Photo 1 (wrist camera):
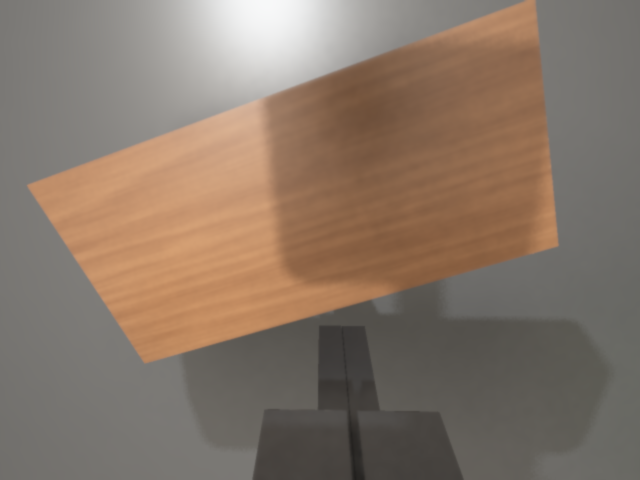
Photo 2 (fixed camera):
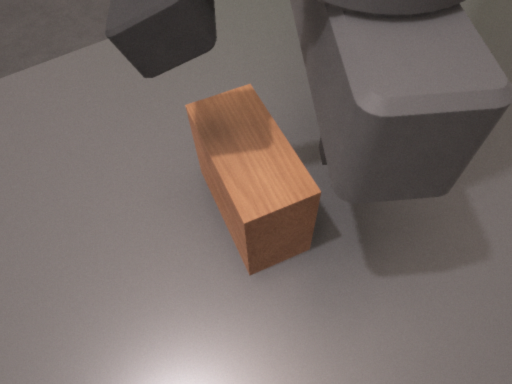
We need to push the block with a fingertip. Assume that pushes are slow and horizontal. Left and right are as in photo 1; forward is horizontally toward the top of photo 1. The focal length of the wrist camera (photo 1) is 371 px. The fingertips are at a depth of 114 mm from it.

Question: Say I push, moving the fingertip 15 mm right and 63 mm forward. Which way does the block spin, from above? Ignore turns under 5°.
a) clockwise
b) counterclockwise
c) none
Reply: b

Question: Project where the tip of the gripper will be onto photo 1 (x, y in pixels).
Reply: (410, 136)

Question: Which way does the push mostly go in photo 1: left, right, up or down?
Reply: up

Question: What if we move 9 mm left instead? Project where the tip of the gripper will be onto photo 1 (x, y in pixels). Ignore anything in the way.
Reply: (309, 349)

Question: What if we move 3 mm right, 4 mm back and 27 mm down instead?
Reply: (345, 310)

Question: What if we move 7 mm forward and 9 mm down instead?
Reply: (339, 314)

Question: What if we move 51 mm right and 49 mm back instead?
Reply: (480, 460)

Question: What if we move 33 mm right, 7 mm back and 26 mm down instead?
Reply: (422, 319)
